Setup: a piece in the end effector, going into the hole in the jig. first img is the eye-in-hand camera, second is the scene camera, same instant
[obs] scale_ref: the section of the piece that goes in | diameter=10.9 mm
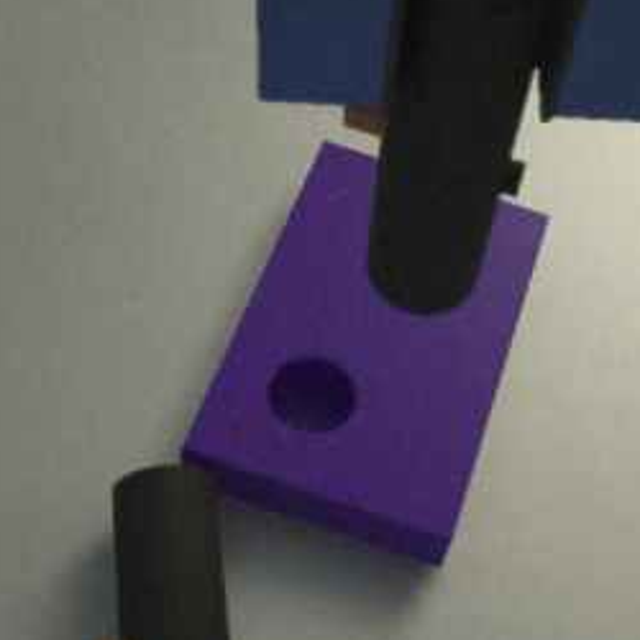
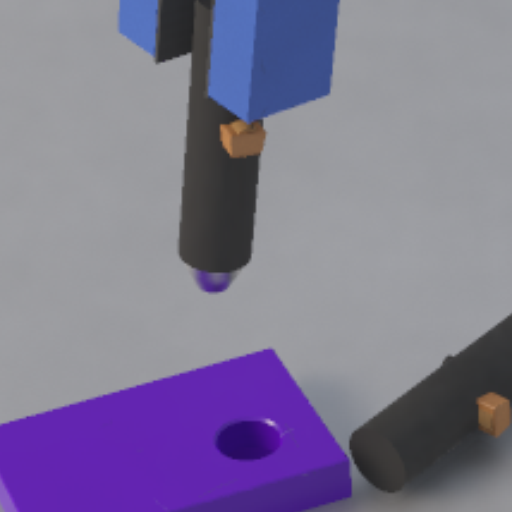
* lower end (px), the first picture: (417, 292)
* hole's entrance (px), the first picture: (312, 393)
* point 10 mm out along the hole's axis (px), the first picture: (319, 356)
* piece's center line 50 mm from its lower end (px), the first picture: (466, 40)
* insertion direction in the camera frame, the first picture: [-0.17, 0.57, 0.80]
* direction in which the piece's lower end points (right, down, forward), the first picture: [-0.10, 0.48, 0.87]
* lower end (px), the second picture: (212, 283)
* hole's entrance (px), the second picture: (248, 438)
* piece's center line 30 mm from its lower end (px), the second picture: (222, 148)
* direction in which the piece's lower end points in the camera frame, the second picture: [-0.05, 0.87, 0.49]
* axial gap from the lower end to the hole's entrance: 30 mm
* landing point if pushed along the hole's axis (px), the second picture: (223, 409)
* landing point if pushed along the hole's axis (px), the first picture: (383, 410)
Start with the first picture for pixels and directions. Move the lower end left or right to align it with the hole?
left
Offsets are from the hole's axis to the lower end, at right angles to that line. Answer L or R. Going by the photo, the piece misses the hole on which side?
R
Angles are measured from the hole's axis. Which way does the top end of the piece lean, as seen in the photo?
Left
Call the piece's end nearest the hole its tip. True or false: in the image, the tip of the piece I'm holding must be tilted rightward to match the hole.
False
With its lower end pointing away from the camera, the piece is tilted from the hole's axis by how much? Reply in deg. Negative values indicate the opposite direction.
+7
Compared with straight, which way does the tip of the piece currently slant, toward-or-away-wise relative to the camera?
Away from the camera
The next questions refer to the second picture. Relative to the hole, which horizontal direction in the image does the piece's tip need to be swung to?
Right
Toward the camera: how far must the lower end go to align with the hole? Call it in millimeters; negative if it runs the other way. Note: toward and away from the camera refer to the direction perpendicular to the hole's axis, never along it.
+10
